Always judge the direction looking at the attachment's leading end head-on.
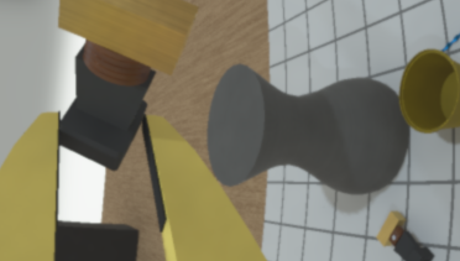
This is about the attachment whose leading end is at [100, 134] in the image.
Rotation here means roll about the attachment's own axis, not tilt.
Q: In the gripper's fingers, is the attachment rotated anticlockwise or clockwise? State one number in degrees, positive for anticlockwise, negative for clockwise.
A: 27
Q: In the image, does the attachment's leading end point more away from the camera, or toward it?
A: Away
